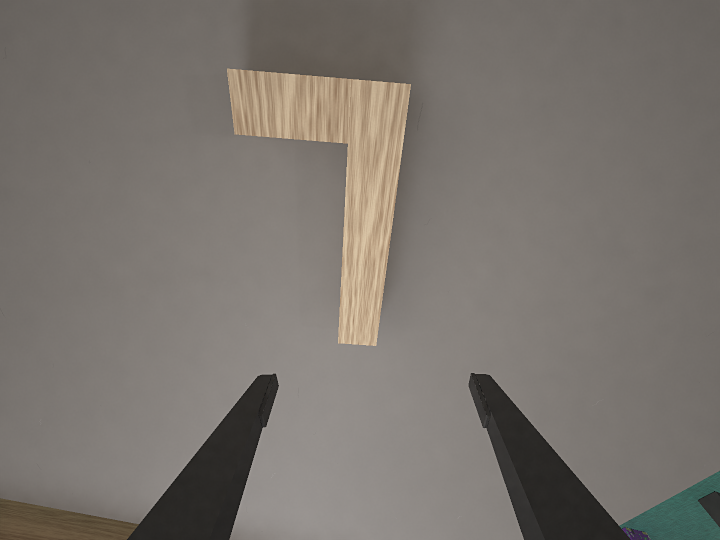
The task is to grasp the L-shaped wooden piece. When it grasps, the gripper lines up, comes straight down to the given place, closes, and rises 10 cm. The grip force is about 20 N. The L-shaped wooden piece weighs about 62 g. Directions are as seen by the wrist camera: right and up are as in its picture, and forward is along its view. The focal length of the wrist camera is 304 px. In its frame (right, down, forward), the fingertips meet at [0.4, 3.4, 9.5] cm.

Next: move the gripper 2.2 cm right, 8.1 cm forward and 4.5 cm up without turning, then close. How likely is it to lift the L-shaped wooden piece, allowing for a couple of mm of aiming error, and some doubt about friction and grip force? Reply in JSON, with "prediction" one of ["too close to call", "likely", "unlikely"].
{"prediction": "unlikely"}

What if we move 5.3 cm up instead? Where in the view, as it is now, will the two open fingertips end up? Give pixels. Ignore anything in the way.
[277, 212] and [469, 208]

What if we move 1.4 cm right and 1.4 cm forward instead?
[326, 365] and [494, 364]

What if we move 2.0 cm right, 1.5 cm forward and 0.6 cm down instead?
[342, 382] and [508, 381]

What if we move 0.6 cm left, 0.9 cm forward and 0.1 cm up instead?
[267, 366] and [442, 365]

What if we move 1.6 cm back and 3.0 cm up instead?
[261, 287] and [491, 284]

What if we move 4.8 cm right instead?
[430, 379] and [625, 379]

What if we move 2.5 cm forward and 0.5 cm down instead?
[294, 368] and [446, 368]
